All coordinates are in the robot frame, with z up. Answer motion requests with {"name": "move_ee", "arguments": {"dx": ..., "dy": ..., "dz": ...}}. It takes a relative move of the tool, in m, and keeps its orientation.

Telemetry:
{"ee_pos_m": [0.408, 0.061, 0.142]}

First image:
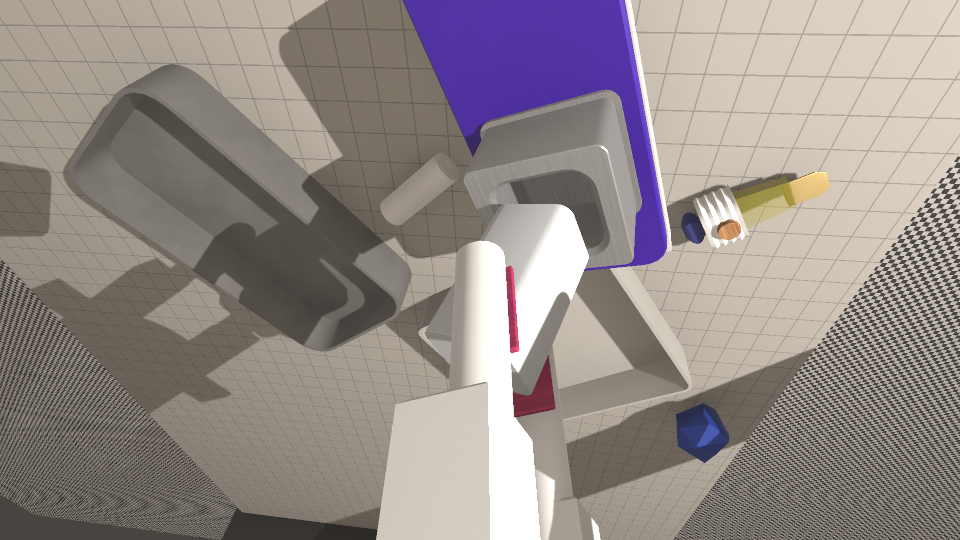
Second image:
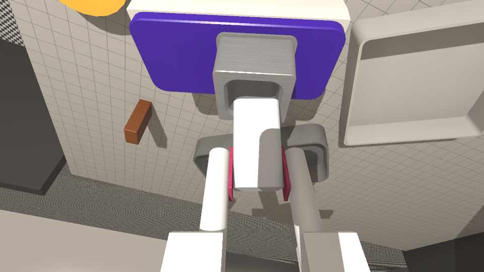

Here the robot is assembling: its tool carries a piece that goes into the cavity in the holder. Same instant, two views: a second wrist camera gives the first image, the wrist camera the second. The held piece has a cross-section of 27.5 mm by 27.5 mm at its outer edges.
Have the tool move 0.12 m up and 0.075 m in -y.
{"name": "move_ee", "arguments": {"dx": 0.000, "dy": -0.075, "dz": 0.120}}
